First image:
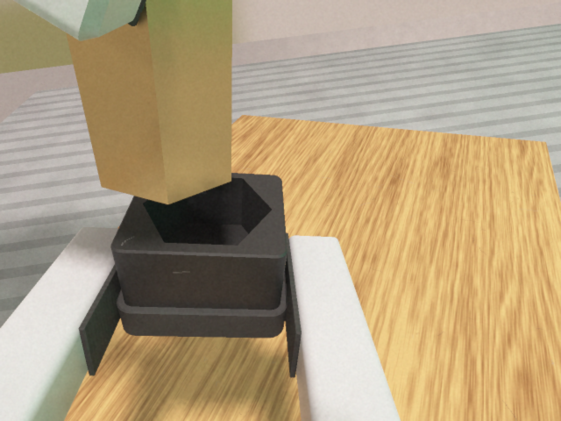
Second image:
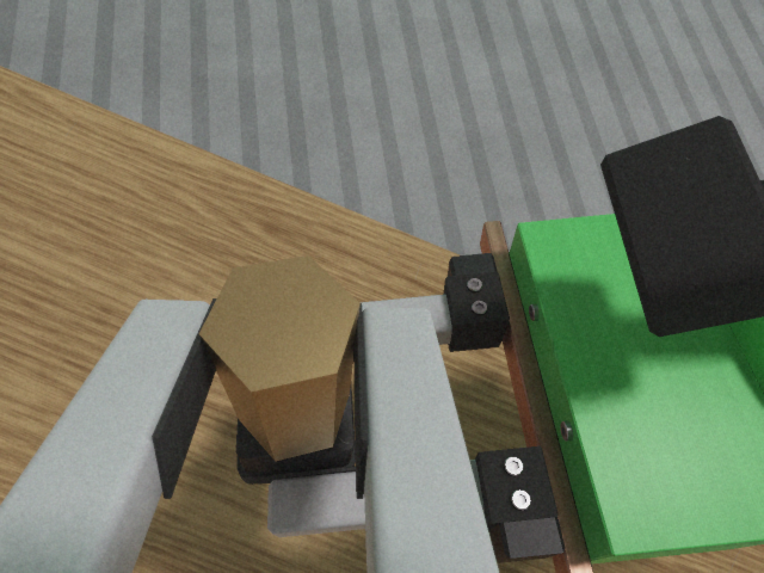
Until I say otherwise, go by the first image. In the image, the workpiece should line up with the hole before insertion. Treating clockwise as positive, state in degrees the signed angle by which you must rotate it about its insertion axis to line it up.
-20°
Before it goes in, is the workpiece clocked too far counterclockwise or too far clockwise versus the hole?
clockwise
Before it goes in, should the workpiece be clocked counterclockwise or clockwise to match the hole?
counterclockwise
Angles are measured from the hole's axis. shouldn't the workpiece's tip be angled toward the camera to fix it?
no
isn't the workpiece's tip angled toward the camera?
yes
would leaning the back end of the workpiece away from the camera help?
no
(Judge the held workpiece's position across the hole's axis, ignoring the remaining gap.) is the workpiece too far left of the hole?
yes
